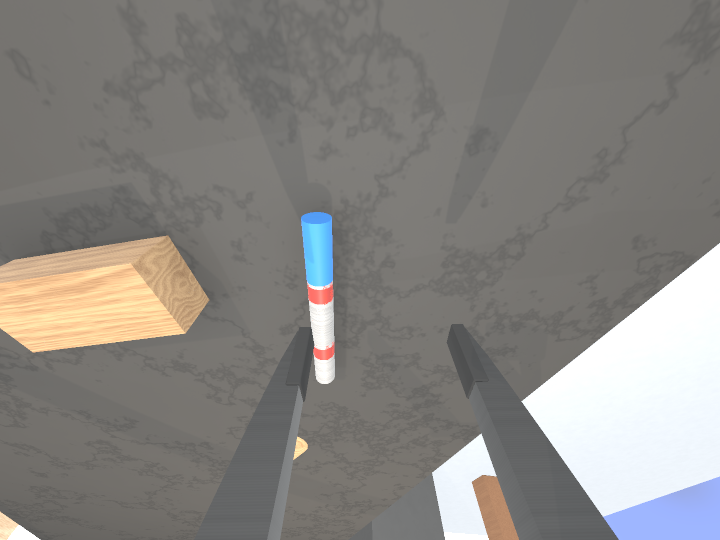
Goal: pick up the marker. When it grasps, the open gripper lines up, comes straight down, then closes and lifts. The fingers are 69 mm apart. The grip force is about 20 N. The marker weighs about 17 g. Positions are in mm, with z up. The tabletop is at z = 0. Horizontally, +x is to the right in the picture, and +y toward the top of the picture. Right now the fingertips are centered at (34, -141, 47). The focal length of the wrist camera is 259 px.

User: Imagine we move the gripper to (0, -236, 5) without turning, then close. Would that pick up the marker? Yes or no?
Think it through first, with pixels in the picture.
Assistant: Open fingertips: (292, 374) and (373, 372)
Their height above the table: 5 mm
Way in: clear.
The fingers overlap it by 11 mm from their tips.
Width at the pads: 15 mm
Once gripped, the pads press on it head-on.
Weight: about 17 g
Center of mass: (322, 313), 70 mm horizontally from the middle of where it's gripped
The pads can hold that.
Answer: Yes

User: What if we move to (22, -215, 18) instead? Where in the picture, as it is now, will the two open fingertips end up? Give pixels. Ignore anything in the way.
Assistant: (313, 372) and (403, 370)

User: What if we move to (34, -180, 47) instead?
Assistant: (320, 380) and (436, 378)
